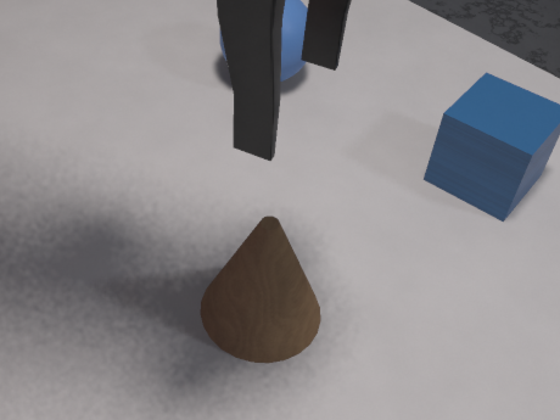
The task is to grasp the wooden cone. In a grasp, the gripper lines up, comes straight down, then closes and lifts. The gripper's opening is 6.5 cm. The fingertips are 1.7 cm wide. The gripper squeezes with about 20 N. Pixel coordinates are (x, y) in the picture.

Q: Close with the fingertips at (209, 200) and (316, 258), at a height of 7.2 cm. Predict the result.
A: It's held firmly, and lifts cleanly.
